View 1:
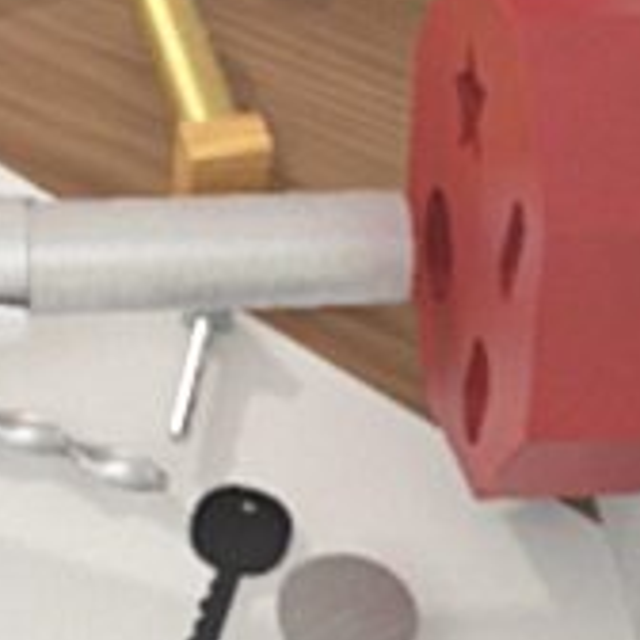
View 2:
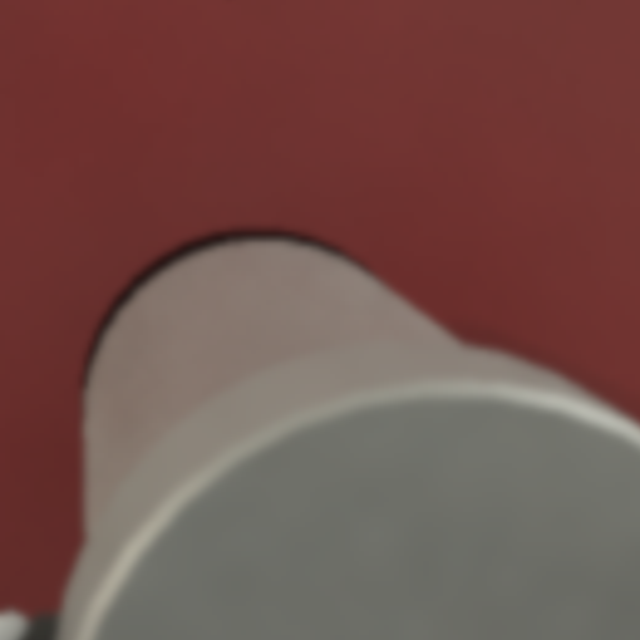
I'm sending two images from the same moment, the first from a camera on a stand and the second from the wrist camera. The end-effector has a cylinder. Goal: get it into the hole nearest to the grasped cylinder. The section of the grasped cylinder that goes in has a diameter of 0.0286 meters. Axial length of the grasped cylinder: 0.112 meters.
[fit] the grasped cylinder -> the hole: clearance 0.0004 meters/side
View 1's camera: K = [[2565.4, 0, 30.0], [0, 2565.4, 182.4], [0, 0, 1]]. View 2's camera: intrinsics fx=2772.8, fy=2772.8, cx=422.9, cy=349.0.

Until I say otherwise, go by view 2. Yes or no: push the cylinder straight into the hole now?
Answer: Yes. It's lined up and straight, so guide it straight in.
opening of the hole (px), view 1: (438, 244)
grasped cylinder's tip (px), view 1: (399, 246)
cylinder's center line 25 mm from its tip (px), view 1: (302, 249)
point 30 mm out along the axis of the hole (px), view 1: (321, 248)
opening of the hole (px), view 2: (256, 402)
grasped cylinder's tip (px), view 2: (263, 418)
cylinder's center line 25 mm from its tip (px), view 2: (286, 463)
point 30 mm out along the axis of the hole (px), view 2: (281, 452)
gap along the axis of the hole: 1.0 cm
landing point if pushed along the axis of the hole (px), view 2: (255, 403)
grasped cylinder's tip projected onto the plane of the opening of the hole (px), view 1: (438, 244)
